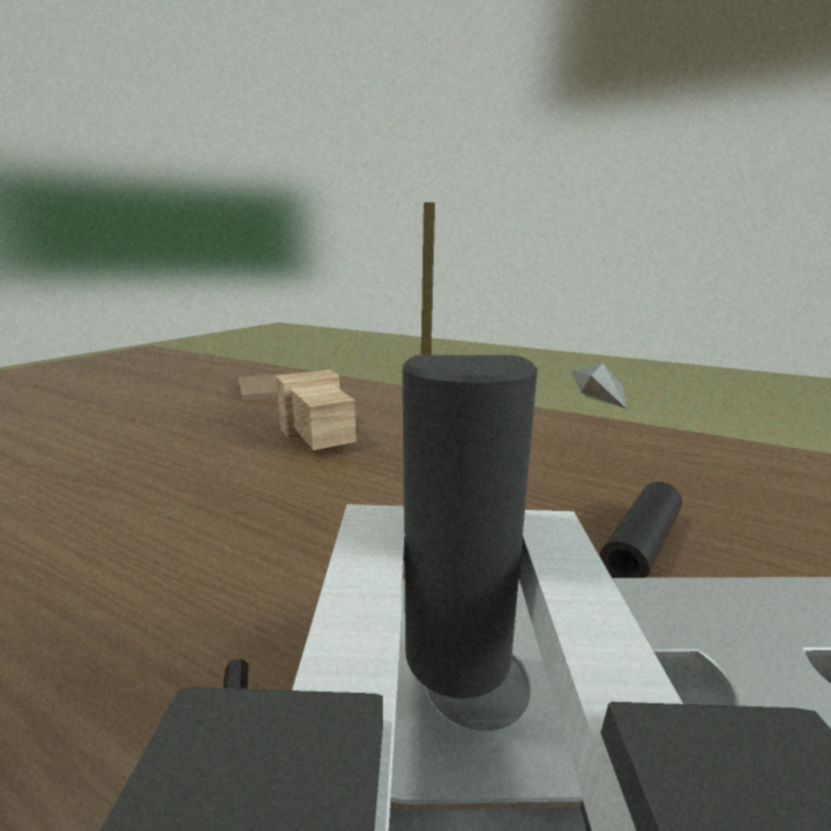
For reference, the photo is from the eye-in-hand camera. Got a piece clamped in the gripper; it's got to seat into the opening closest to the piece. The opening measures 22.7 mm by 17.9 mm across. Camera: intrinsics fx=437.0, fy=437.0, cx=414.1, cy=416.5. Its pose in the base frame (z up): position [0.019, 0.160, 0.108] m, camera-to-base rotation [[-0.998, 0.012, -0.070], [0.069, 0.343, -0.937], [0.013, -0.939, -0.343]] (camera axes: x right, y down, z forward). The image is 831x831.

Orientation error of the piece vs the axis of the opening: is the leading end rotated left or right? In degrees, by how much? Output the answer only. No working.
1° right
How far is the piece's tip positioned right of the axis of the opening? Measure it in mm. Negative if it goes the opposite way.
-4.3
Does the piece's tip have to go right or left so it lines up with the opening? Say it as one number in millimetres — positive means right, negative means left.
4.3
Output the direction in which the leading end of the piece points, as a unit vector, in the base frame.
[-0.01, 0.03, -1.00]
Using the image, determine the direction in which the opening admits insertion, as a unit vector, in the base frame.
[0.00, 0.00, -1.00]
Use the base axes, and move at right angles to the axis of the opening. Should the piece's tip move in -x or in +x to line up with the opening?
-x
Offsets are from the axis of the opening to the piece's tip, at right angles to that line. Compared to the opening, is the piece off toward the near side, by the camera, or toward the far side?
Toward the near side, 1.2 mm.
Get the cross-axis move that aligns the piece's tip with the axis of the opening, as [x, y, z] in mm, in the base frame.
[-4.5, -0.2, 0.0]
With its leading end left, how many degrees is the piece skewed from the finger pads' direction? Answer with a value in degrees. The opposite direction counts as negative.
-2
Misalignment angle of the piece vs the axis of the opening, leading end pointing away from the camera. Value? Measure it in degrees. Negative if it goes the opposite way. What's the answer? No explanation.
-1
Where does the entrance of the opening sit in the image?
(476, 677)
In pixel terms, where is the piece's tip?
(457, 652)
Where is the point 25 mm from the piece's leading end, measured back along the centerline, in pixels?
(461, 553)
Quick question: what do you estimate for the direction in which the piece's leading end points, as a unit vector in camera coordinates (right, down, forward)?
[0.00, 0.95, 0.32]
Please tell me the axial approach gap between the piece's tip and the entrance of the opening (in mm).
7.6
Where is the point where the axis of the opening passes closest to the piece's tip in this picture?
(478, 651)
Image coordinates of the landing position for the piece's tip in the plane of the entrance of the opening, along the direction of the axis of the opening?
(456, 679)
